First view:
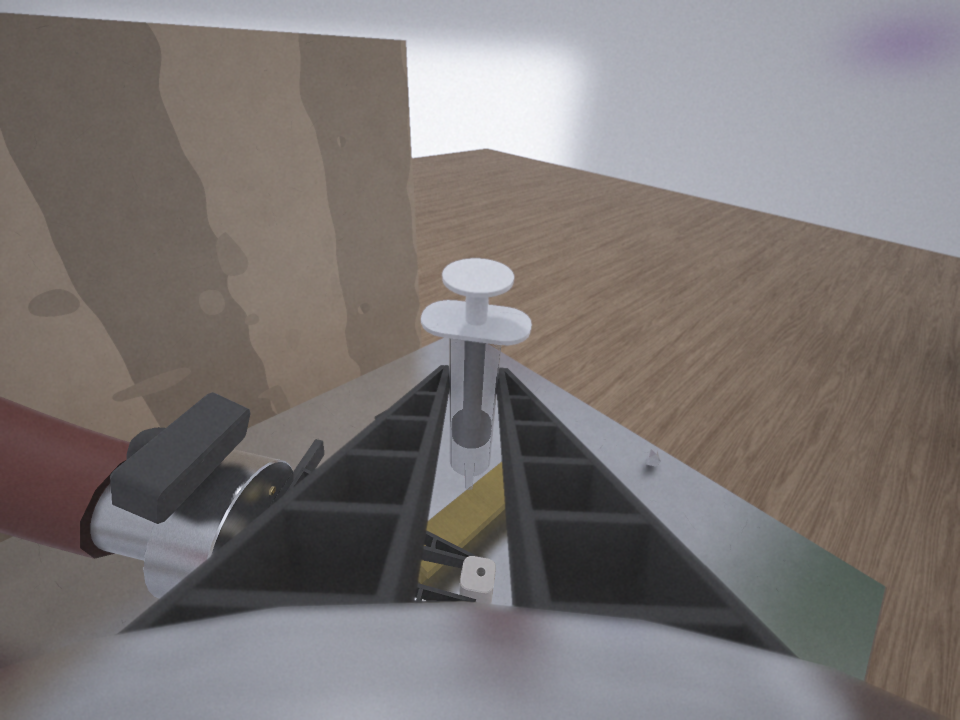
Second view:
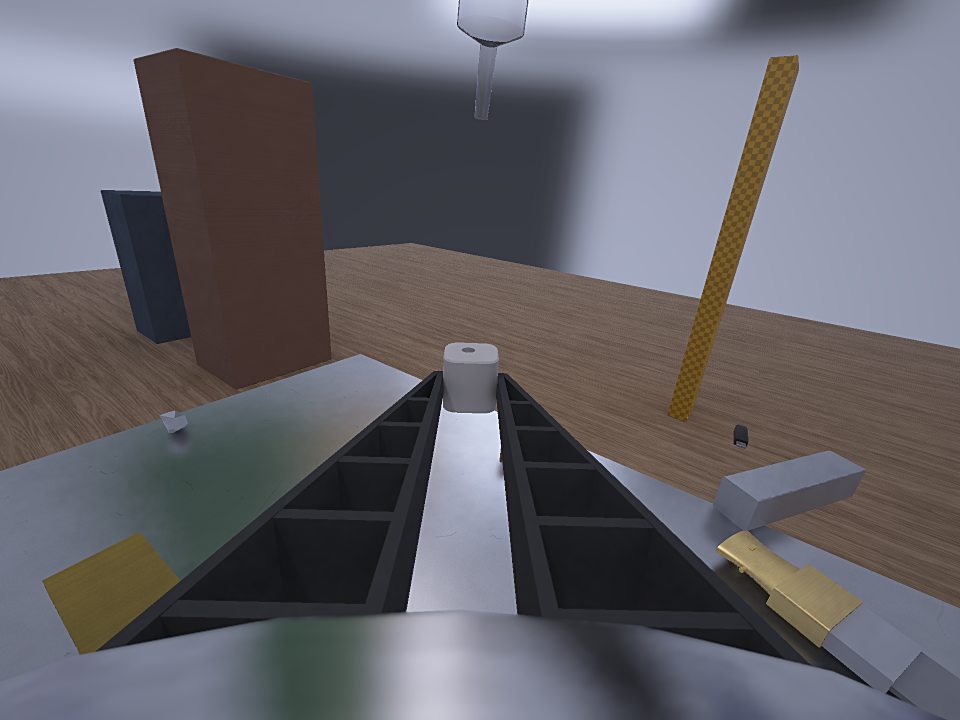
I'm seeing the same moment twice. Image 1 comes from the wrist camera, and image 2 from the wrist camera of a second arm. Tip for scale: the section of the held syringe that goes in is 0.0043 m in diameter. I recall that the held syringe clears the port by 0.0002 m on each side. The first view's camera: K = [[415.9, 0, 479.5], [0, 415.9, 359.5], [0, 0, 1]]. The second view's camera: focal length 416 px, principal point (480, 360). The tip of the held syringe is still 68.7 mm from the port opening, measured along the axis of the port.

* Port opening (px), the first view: (481, 571)
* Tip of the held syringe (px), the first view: (468, 486)
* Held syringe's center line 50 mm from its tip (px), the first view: (472, 405)
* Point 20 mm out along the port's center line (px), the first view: (482, 550)
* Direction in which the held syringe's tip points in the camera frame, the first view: [-0.04, 0.77, 0.63]
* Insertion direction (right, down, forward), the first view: [-0.04, 0.82, 0.57]
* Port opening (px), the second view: (468, 350)
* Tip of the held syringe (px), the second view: (480, 118)
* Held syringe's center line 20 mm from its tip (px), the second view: (491, 25)
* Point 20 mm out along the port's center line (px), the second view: (470, 293)
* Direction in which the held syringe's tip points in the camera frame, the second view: [-0.12, 0.92, 0.38]
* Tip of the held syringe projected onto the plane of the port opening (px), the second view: (471, 359)
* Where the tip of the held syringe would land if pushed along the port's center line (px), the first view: (464, 571)

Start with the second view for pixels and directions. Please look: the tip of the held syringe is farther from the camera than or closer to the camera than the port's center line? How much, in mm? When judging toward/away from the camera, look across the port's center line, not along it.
Closer, 8.4 mm

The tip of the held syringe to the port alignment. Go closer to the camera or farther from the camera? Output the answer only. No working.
Farther

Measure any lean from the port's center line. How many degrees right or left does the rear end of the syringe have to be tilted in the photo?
5° left.

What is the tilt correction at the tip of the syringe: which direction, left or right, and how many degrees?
Right, 5°

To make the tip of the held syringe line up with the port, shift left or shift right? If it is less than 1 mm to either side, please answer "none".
Left

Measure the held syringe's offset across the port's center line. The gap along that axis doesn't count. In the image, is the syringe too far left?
No
